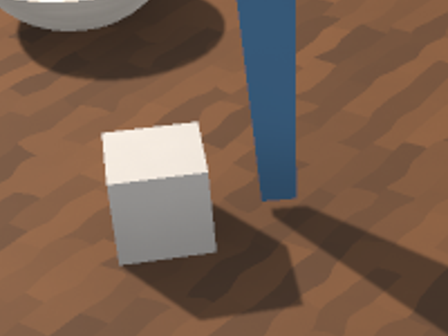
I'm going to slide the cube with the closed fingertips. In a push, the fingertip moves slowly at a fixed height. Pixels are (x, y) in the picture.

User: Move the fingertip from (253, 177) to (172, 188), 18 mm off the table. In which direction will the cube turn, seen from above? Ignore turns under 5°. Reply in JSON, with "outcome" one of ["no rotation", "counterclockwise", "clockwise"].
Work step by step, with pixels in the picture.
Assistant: In the picture, it goes mostly left.
The center of mass is at (159, 192).
The push's line passes through the center of mass.
Pushing left, through the center of mass, slides it with almost no turn.
Answer: {"outcome": "no rotation"}
